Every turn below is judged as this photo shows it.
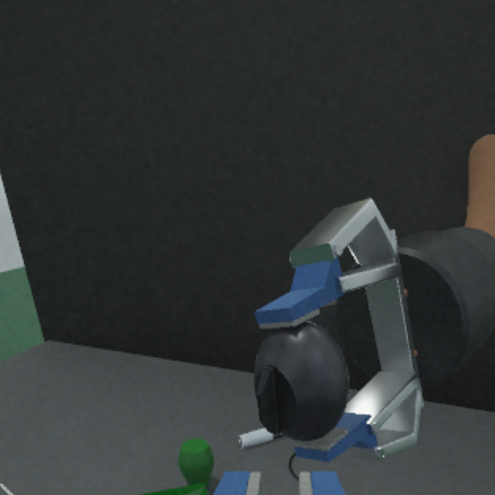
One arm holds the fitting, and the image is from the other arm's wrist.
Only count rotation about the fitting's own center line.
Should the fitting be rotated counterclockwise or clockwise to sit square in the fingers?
Counterclockwise

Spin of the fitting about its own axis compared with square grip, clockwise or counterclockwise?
Clockwise
